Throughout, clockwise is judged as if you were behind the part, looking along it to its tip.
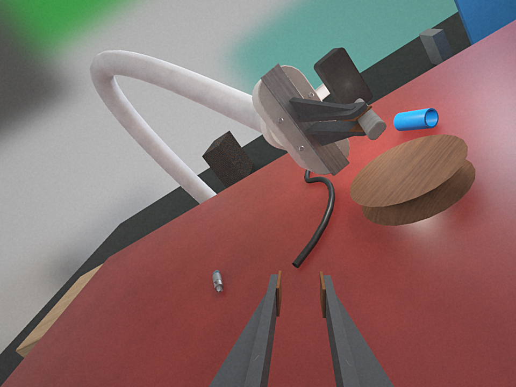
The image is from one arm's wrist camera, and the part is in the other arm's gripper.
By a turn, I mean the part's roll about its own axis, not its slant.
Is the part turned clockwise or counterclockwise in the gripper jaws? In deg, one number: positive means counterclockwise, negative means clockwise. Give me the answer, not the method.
-17
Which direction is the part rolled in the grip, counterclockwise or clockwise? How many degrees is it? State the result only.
Clockwise, 17°
